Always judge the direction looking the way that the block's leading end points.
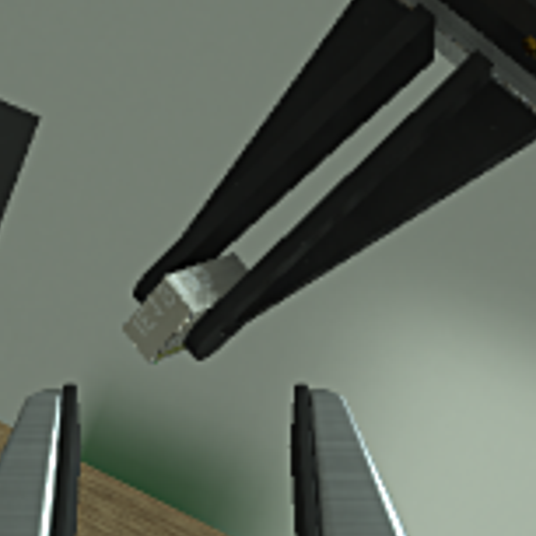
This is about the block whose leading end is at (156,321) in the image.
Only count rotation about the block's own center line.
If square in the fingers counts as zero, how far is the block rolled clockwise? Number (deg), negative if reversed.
-9
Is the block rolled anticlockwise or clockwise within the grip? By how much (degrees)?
9° anticlockwise
